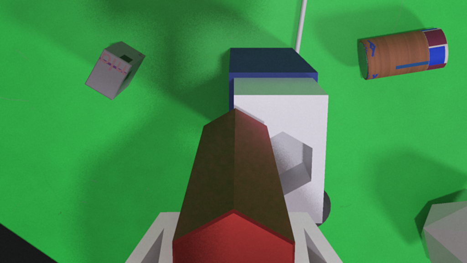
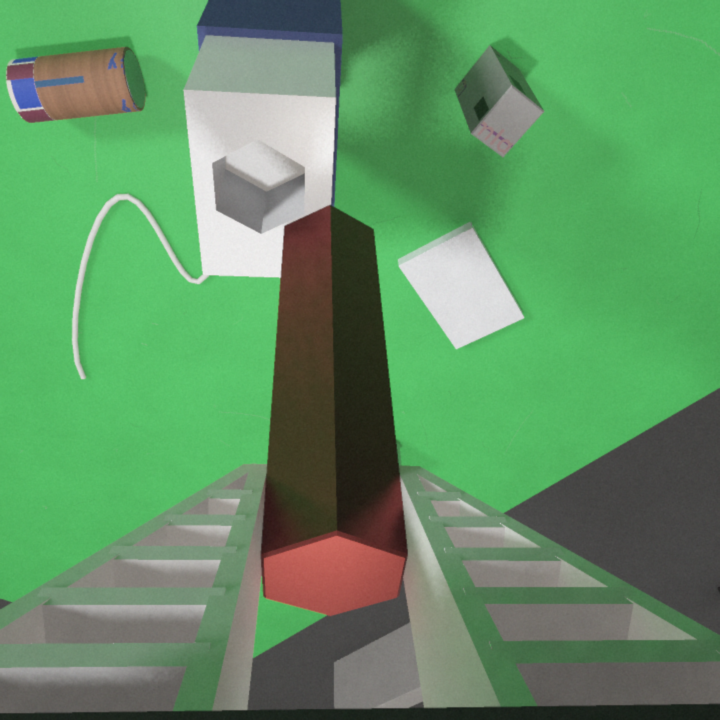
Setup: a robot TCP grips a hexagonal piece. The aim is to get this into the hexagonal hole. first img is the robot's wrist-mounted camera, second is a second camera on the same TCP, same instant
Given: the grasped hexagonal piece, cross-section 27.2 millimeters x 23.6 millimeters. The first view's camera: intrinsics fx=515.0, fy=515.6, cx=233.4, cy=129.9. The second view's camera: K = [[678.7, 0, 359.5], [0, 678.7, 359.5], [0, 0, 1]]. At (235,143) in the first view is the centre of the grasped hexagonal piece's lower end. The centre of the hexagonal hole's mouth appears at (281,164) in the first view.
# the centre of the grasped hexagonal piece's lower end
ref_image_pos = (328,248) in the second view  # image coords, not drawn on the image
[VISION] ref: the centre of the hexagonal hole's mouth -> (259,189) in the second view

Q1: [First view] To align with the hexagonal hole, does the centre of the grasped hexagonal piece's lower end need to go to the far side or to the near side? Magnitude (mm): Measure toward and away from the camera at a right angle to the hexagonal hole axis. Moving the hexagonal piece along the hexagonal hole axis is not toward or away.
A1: far side, 14.5 mm
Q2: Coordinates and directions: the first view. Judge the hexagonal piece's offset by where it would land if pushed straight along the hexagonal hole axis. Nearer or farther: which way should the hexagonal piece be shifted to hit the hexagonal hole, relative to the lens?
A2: Farther
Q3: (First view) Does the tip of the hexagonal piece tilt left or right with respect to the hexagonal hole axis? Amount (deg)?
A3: 0 degrees
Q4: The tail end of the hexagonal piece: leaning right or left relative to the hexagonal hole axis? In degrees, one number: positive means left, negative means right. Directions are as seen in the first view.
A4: 0
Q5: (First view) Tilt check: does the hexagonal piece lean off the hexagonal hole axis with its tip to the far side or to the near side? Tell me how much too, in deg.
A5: far side, 1 degree
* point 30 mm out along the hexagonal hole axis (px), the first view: (289,193)
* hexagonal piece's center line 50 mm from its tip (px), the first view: (234,190)
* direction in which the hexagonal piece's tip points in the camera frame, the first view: [0.01, -0.24, 0.97]
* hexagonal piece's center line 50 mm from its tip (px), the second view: (330,379)
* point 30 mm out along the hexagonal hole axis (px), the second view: (250,251)
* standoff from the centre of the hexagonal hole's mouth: 9.1 mm
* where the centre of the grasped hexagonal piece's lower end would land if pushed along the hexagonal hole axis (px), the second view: (328,230)
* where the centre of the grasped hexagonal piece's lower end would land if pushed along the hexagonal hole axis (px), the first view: (235,136)
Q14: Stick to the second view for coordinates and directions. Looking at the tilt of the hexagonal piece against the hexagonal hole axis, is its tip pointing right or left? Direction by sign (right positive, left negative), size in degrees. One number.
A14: 0
